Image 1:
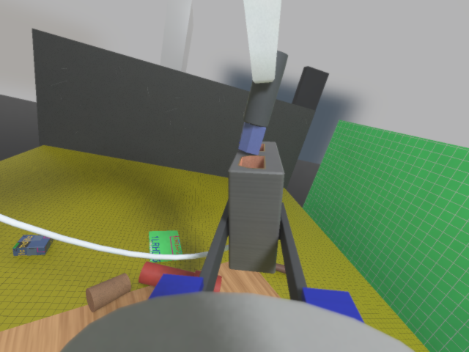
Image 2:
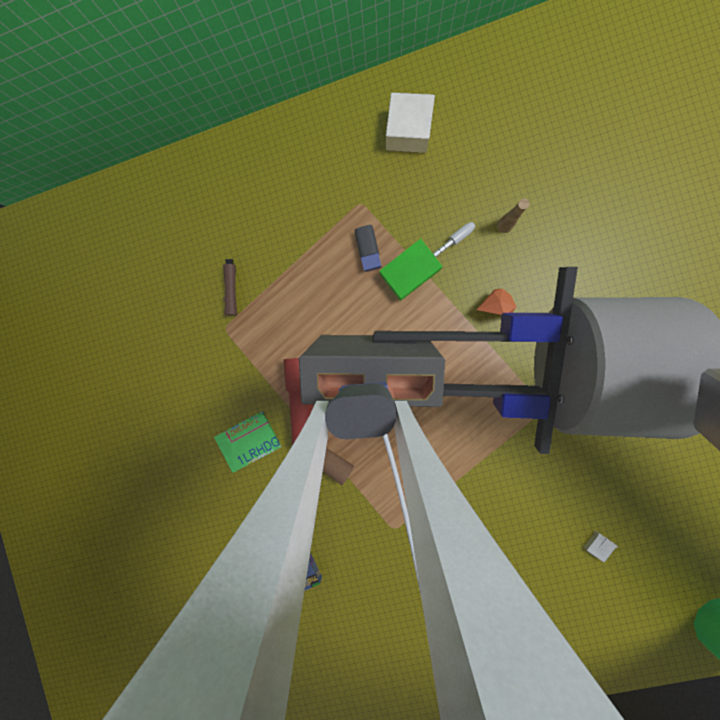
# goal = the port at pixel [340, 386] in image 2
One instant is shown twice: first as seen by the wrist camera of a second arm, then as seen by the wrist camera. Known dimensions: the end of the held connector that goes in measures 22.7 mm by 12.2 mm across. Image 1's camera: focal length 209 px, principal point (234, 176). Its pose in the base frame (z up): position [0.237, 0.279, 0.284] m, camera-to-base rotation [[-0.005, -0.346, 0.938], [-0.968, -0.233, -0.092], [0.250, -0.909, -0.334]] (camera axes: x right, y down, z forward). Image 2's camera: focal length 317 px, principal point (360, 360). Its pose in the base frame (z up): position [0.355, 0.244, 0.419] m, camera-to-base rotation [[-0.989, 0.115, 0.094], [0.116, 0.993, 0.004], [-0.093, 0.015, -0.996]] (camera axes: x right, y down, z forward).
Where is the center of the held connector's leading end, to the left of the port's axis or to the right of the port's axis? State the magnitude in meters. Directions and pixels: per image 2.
Right, 0.0132 m

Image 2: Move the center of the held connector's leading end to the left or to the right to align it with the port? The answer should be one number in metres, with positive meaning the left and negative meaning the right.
0.0132

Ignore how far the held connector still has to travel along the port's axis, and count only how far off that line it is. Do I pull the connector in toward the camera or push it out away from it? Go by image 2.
Pull it in toward the camera, 1.3 mm.

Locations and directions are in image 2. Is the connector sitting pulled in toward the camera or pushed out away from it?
Pushed out away from the camera, 1.3 mm.

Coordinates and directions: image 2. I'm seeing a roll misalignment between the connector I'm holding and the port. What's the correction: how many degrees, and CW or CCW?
5° CW

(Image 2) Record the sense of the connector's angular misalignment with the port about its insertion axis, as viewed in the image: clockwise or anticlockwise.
anticlockwise

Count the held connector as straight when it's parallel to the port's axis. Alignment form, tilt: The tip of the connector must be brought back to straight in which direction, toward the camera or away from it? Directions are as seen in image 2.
The tip must be brought back 13° toward the camera.

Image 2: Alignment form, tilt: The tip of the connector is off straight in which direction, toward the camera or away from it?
The tip is off straight by 13° away from the camera.
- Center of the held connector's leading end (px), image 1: (247, 148)
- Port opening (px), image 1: (254, 147)
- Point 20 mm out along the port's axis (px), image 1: (255, 117)
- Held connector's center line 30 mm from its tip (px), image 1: (260, 100)
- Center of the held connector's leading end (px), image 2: (365, 395)
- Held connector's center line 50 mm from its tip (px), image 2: (360, 414)
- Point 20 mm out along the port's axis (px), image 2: (335, 401)
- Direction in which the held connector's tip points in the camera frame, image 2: [0.05, -0.03, 1.00]
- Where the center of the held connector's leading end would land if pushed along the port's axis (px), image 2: (365, 394)
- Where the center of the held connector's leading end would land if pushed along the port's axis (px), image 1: (247, 151)
